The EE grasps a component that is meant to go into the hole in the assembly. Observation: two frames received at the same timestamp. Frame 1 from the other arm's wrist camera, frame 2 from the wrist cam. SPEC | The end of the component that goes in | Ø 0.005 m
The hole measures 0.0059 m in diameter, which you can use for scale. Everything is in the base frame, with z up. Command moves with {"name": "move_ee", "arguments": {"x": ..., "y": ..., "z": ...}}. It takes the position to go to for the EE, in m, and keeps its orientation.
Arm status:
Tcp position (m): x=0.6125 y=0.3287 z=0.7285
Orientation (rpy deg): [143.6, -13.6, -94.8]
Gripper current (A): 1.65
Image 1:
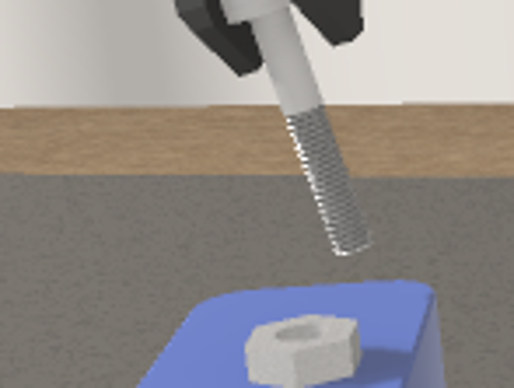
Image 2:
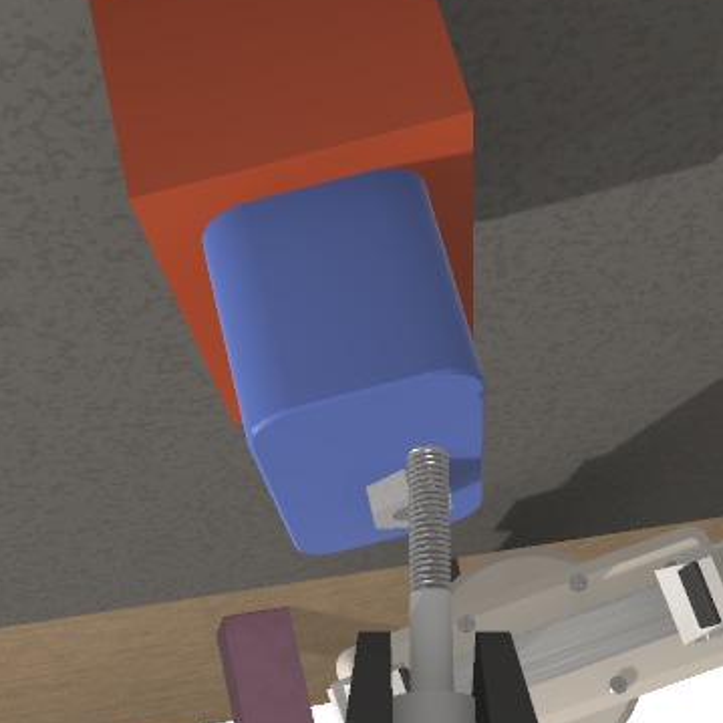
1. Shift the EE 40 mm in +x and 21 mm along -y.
{"name": "move_ee", "arguments": {"x": 0.6525, "y": 0.3077, "z": 0.7285}}
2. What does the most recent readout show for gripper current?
1.65 A
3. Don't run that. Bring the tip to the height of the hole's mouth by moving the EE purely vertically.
{"name": "move_ee", "arguments": {"x": 0.6125, "y": 0.3287, "z": 0.7263}}
